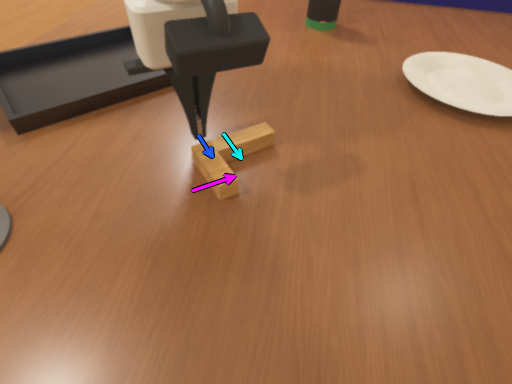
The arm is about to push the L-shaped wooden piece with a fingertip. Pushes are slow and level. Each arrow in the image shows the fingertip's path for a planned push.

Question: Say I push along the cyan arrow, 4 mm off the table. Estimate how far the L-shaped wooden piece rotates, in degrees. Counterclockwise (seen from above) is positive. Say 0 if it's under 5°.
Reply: -16
